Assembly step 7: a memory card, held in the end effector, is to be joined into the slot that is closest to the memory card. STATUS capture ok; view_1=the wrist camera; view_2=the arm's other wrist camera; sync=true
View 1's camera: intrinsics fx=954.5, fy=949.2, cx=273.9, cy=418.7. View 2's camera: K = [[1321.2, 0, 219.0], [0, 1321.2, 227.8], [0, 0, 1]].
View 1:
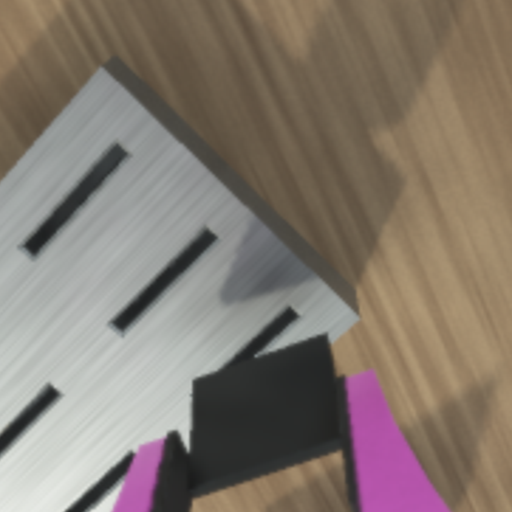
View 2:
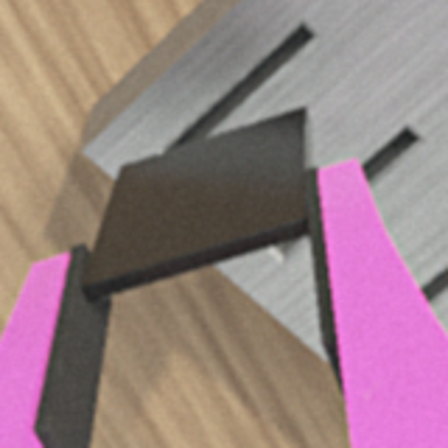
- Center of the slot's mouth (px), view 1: (245, 357)
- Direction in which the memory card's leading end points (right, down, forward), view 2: [0.06, -0.43, 0.90]

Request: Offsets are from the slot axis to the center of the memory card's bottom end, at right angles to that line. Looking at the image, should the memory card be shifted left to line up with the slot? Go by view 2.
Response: No
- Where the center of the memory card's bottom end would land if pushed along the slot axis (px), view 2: (215, 117)
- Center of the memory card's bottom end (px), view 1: (261, 360)
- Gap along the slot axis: 7.4 mm
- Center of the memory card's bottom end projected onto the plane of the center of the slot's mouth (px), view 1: (262, 342)
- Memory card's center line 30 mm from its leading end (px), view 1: (269, 460)

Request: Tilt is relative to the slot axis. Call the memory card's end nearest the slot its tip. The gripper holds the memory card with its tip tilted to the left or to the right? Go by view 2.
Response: The tip is tilted to the right.

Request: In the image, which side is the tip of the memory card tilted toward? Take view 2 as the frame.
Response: Right

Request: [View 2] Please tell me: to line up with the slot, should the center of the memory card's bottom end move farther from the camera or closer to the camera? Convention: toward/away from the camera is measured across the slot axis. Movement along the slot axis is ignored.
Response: Closer

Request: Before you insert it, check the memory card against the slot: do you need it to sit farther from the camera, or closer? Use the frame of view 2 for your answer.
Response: Closer

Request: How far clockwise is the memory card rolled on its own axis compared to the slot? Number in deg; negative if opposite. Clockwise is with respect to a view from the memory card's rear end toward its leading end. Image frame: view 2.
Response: 24

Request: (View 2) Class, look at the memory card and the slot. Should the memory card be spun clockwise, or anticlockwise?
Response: anticlockwise
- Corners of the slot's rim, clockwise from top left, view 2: (163, 152), (302, 25), (316, 38), (177, 165)
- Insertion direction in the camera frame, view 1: [0.01, -0.47, 0.88]
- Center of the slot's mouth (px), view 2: (238, 97)
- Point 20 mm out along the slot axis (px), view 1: (240, 409)
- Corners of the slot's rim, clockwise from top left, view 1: (193, 395), (290, 307), (300, 316), (203, 404)
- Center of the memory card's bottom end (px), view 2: (214, 142)
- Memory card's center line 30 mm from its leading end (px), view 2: (195, 253)
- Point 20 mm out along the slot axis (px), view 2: (240, 168)

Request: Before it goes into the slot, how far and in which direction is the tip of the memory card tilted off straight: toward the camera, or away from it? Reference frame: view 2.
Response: 4° away from the camera

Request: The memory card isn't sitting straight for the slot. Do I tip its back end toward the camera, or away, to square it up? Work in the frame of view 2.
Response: Away

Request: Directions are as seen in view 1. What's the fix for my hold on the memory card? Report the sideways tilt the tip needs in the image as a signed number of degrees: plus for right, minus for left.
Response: 4°
